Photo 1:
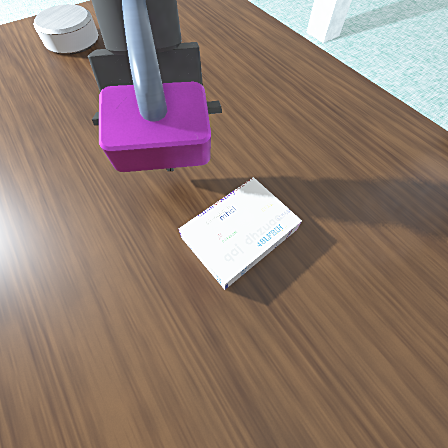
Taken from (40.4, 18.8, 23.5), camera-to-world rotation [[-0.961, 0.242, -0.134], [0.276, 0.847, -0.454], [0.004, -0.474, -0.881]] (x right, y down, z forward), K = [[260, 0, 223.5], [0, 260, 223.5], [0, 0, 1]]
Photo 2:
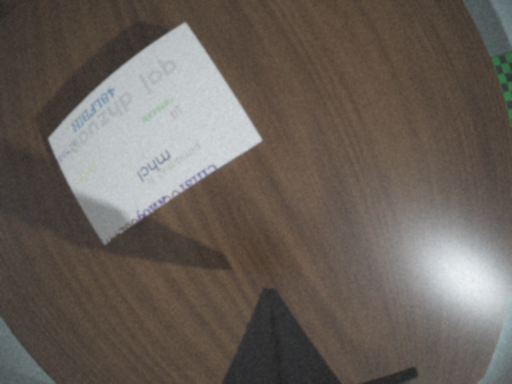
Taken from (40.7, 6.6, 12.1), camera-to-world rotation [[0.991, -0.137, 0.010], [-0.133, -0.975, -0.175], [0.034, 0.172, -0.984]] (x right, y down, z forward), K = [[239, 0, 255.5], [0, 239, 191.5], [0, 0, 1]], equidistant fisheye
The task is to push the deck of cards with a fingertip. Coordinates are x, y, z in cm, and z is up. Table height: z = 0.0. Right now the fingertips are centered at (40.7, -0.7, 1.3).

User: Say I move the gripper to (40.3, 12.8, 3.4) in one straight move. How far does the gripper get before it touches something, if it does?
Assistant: All the way

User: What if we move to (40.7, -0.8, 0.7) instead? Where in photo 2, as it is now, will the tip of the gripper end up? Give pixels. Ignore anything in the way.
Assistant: (268, 288)
